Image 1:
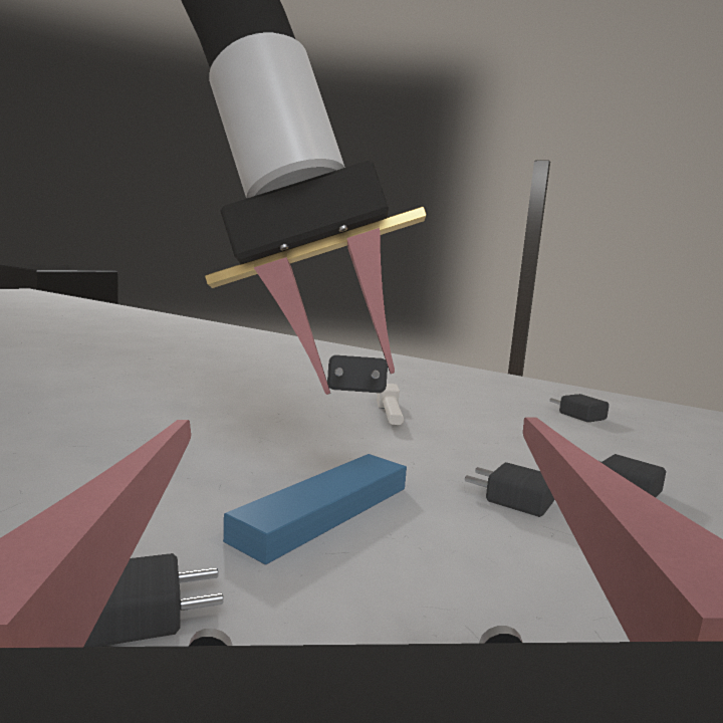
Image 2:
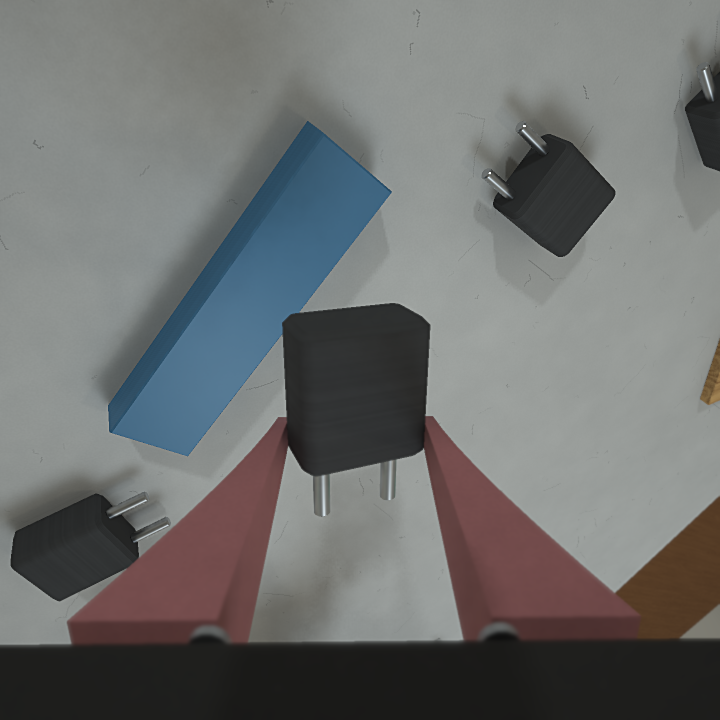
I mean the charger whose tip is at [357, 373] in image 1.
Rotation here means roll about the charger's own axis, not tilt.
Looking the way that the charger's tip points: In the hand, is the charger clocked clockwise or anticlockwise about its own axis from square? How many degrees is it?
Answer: anticlockwise, 22 degrees
